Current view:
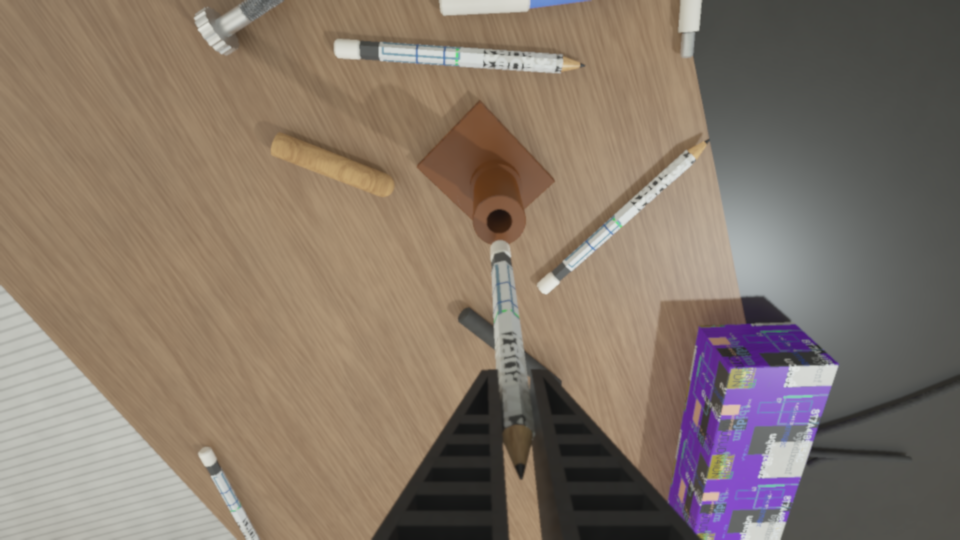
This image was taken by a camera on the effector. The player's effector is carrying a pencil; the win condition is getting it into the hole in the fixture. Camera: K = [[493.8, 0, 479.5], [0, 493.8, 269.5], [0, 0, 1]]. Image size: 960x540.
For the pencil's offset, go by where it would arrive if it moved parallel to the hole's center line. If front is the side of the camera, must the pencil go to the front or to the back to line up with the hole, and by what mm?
To the front, 9.8 mm.
